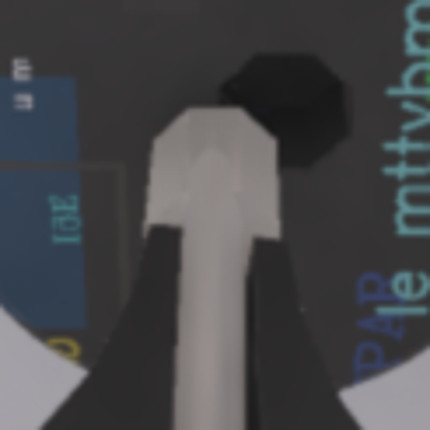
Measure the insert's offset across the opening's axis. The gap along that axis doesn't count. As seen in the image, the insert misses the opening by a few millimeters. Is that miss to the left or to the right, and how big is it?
To the left, 5 mm
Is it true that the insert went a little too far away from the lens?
Yes
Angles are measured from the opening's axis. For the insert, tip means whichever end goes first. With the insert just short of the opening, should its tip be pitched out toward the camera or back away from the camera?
Out toward the camera
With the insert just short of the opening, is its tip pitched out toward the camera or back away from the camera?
Back away from the camera
